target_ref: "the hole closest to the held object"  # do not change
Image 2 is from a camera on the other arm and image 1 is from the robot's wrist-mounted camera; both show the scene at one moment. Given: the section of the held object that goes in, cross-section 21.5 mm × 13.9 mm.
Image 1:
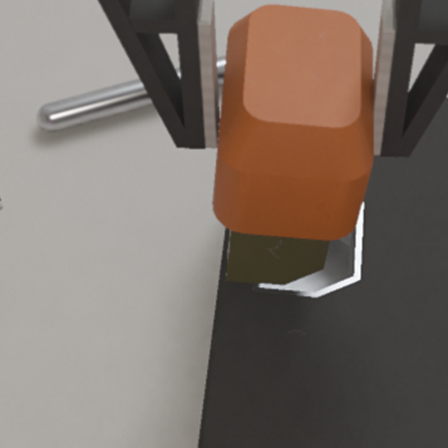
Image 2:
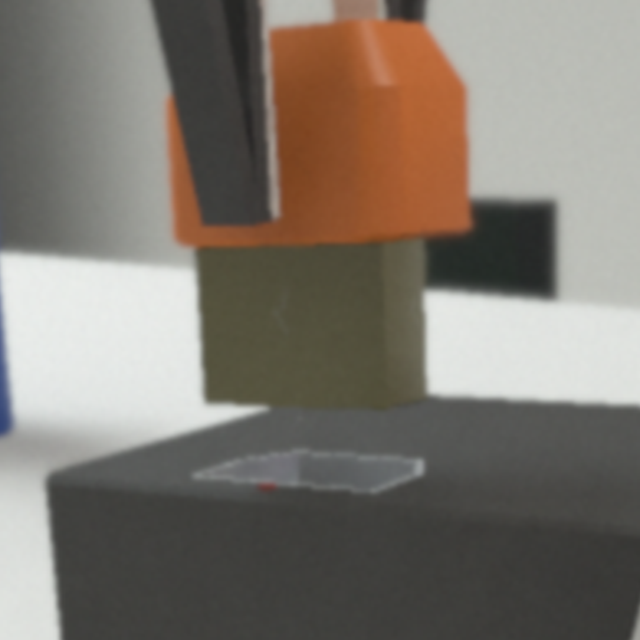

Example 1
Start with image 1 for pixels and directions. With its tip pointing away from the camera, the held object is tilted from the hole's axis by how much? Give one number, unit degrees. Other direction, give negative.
-1.3
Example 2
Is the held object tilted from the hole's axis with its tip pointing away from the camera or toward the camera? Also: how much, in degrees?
toward, 1.3°
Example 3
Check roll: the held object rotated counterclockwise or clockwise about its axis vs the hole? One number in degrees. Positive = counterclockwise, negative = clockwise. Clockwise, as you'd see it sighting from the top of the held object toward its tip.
2.1
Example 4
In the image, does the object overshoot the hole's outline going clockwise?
No.
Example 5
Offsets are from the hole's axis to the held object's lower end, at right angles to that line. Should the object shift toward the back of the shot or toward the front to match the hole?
Toward the back
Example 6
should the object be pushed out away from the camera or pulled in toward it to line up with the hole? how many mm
pushed out away from the camera, 5 mm
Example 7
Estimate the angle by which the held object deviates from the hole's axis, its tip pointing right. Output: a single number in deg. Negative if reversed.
-2.6
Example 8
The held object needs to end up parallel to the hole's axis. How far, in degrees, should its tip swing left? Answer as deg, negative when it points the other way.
-2.6
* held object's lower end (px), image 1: (277, 222)
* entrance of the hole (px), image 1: (310, 229)
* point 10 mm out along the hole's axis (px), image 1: (314, 192)
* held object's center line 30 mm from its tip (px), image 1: (299, 91)
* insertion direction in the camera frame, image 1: [-0.07, 0.62, 0.78]
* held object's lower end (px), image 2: (328, 399)
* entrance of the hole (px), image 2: (320, 469)
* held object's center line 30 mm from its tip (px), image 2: (315, 90)
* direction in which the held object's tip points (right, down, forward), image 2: [0.05, 0.96, 0.28]
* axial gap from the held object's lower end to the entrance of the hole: 9 mm
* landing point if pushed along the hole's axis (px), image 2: (332, 482)
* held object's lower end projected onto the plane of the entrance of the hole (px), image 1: (275, 253)
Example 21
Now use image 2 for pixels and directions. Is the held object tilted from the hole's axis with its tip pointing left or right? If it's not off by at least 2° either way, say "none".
none
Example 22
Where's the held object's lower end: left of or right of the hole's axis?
right
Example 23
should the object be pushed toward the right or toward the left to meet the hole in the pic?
toward the left
